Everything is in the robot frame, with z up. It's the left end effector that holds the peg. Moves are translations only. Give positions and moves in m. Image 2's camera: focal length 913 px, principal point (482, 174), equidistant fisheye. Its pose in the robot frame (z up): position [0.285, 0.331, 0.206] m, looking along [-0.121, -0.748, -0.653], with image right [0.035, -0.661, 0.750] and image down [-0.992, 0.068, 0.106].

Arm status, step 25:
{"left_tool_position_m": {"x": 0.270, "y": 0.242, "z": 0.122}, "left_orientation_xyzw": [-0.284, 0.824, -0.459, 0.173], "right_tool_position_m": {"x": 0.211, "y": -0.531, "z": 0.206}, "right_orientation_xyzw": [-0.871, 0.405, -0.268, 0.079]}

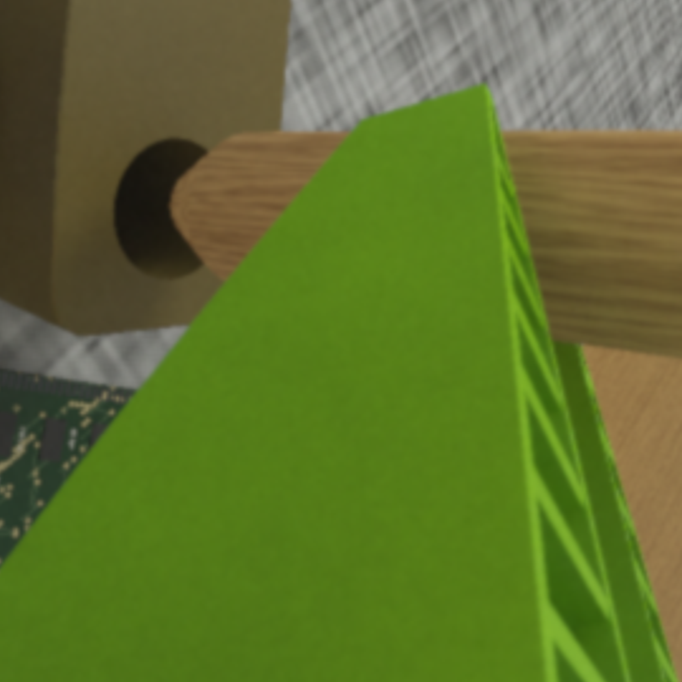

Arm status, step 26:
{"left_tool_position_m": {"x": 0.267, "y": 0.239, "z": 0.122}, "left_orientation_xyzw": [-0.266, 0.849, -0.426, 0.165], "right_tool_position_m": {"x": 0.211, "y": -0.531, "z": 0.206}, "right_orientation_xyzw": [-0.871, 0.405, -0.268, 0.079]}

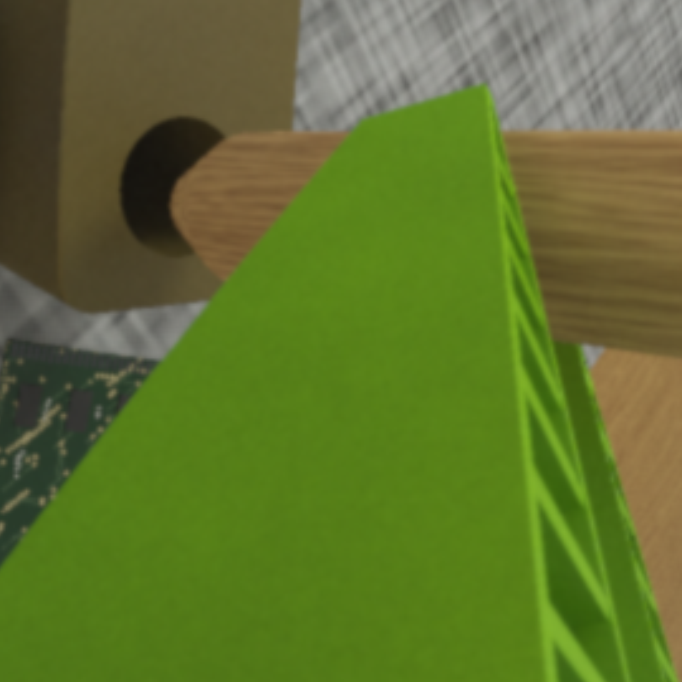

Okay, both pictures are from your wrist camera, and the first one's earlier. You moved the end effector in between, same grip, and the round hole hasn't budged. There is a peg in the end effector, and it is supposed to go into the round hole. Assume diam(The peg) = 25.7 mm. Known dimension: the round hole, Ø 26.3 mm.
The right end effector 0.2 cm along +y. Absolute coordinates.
{"x": 0.211, "y": -0.529, "z": 0.206}
